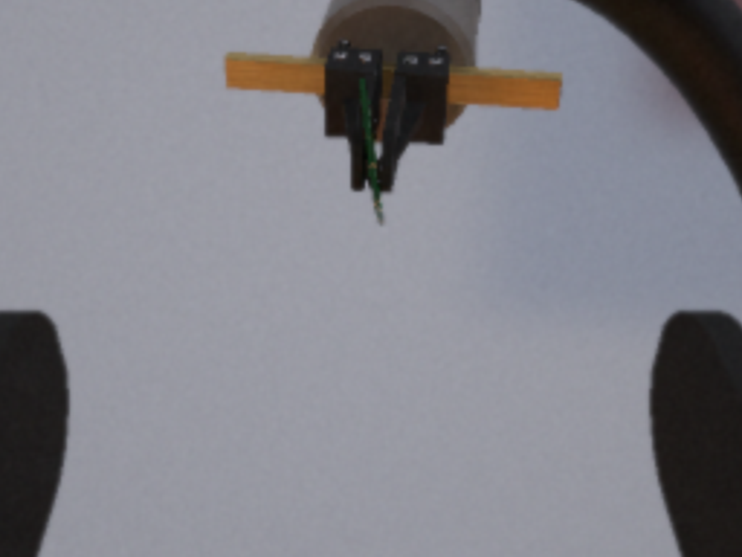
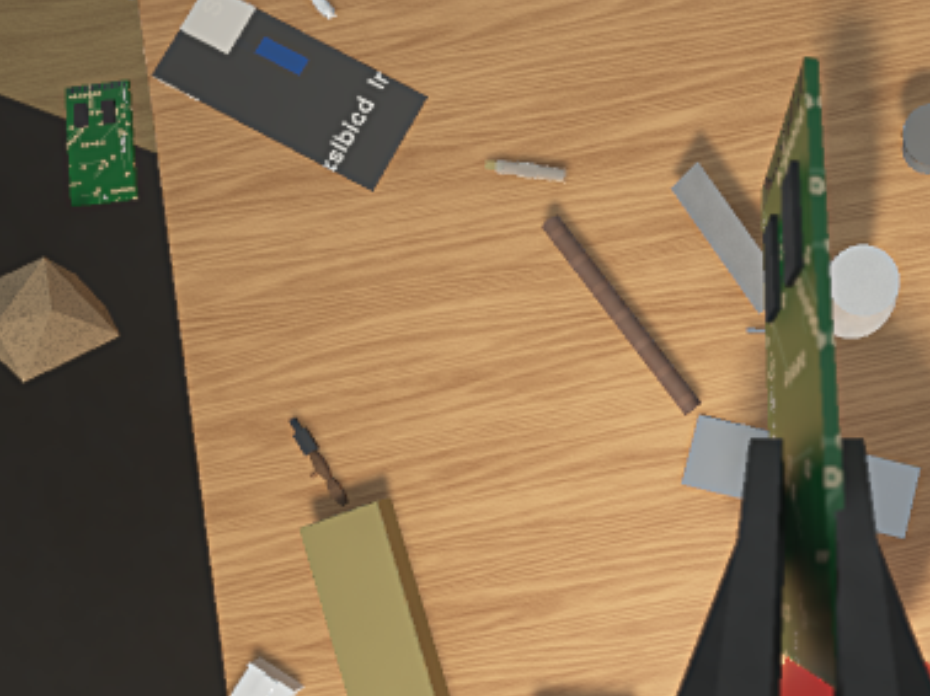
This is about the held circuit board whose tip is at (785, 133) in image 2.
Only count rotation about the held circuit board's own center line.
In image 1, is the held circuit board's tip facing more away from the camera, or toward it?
Toward
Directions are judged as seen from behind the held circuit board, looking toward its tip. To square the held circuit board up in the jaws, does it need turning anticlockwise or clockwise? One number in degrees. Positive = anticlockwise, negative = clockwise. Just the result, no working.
11.6
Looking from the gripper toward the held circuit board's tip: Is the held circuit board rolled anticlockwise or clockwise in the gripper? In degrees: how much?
Clockwise, 11.6°
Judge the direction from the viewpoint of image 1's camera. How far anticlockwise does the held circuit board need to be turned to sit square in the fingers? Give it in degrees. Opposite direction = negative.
-11.6
